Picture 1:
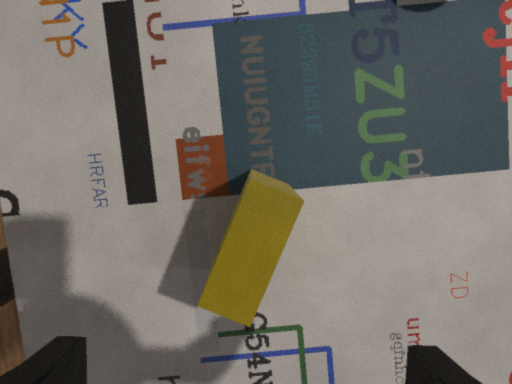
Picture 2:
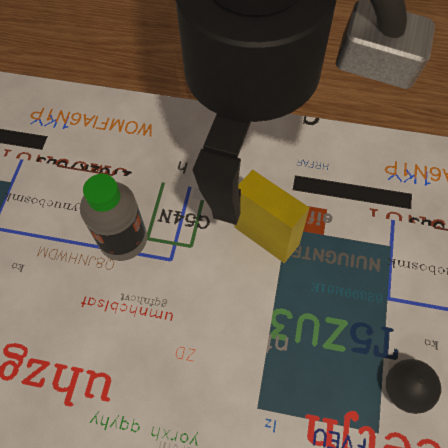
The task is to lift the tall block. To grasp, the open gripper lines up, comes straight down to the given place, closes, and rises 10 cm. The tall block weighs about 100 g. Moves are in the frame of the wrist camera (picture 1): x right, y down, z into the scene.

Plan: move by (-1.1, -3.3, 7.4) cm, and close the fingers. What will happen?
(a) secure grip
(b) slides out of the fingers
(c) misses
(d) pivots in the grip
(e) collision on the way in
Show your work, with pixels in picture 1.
Open fingertips: (125, 231) and (327, 237)
Their height above the table: 5.4 cm
Way in: clear.
The fingers overlap it by 2.4 cm from their tips.
Width at the pads: 3.6 cm
Once gripped, the pads press on it head-on.
Weight: about 100 g
Center of mass: (250, 235), 0.3 cm horizontally from the middle of where it's gripped
The pads can hold that.
Answer: a

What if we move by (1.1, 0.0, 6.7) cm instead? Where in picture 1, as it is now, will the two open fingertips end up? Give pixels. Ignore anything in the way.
(168, 304) and (376, 310)

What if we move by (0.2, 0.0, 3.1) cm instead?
(125, 330) and (381, 337)

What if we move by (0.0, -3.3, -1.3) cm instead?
(68, 262) and (422, 272)

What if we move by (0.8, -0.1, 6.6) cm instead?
(162, 302) and (371, 308)

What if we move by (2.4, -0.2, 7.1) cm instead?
(198, 298) and (402, 304)
